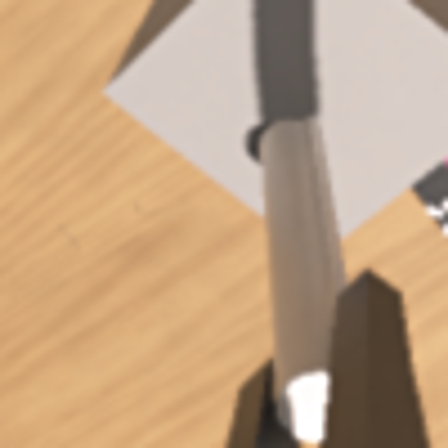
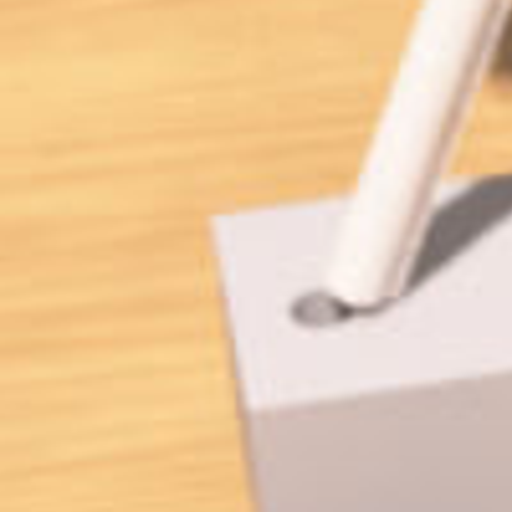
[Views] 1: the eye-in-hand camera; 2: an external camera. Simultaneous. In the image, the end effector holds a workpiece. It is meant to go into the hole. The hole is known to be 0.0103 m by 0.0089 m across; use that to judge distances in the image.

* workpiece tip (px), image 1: (289, 146)
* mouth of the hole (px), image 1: (272, 146)
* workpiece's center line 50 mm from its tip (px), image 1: (307, 303)
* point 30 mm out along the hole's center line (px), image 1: (222, 278)
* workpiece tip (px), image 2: (355, 286)
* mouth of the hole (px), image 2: (323, 308)
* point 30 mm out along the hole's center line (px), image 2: (302, 121)
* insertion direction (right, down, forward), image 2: [0.06, 0.82, 0.57]
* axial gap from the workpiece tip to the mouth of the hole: 3.2 mm
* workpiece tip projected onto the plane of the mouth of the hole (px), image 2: (357, 306)
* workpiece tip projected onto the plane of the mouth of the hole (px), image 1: (294, 133)
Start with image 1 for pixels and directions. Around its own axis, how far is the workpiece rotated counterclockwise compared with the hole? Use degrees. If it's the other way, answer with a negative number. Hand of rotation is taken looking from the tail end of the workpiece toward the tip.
0
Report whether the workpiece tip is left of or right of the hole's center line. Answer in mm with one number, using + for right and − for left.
2.4
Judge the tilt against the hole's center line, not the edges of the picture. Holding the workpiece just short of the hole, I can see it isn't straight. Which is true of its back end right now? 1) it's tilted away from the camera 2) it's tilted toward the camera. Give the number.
2
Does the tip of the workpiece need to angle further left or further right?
Further right
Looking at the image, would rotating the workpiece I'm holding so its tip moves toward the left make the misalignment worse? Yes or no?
Yes
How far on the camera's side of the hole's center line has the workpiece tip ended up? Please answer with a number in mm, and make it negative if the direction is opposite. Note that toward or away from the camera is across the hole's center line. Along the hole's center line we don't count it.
3.8
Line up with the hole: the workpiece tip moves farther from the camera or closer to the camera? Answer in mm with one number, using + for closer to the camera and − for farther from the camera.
-3.8
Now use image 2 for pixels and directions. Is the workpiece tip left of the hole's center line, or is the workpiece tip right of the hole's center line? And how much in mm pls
right, 4.5 mm
